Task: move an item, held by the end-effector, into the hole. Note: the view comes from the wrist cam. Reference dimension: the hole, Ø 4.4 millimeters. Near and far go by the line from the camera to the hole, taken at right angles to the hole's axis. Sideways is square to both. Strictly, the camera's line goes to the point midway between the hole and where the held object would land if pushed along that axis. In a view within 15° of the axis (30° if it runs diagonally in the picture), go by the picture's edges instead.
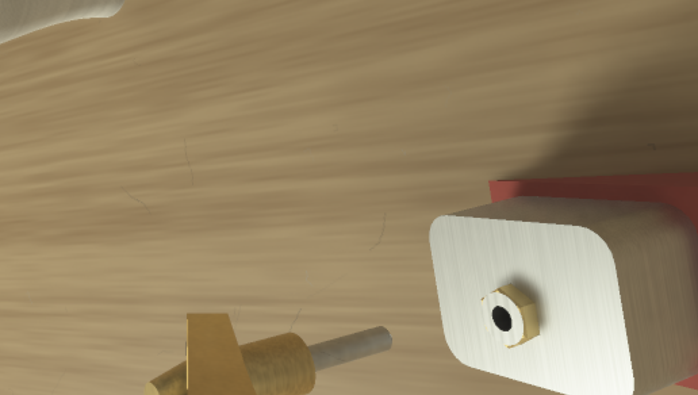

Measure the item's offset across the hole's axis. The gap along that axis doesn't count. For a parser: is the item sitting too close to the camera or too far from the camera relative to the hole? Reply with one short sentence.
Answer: It is too far from the camera.
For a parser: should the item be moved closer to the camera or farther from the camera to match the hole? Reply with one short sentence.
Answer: It should be moved closer to the camera.
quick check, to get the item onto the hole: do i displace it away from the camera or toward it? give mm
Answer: toward the camera, 3.1 mm
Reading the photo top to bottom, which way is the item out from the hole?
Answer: Toward the top
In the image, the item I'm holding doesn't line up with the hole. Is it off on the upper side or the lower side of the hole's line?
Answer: upper
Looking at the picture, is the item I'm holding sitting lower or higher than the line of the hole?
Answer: higher
